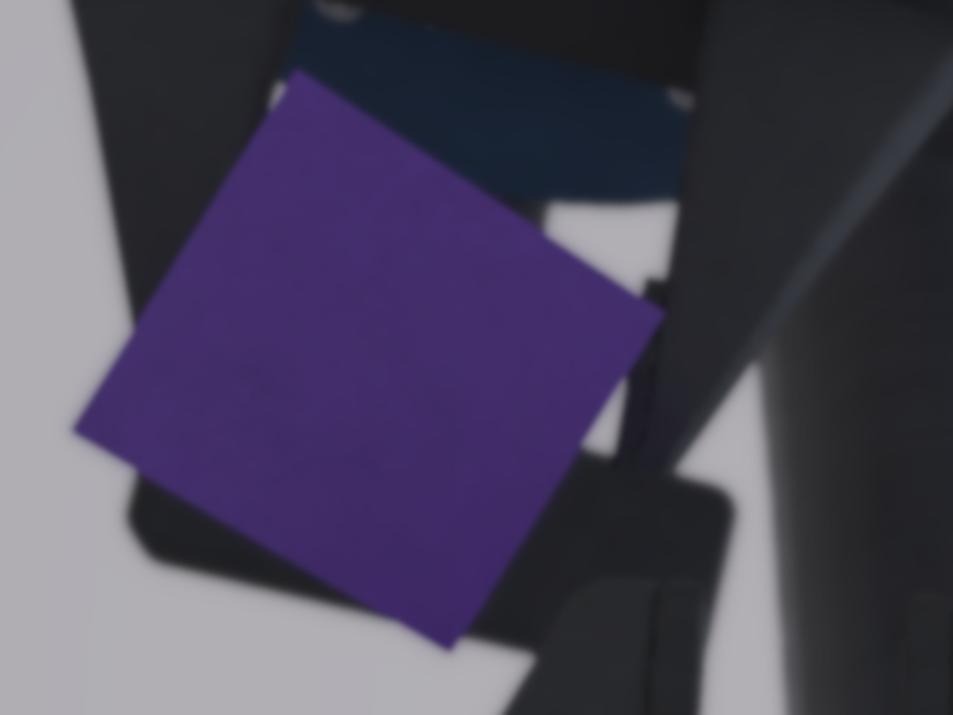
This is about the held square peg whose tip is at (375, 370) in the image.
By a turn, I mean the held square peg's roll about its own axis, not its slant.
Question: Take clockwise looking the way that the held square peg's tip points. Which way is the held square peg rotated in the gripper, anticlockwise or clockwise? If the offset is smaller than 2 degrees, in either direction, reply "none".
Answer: anticlockwise
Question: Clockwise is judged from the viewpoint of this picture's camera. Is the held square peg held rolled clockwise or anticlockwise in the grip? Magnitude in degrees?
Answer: clockwise, 21.0 degrees
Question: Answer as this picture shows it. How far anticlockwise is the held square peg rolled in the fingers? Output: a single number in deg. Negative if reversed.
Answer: -21.0
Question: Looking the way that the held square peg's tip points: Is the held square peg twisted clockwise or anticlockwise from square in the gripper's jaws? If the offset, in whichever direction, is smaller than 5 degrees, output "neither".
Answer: anticlockwise
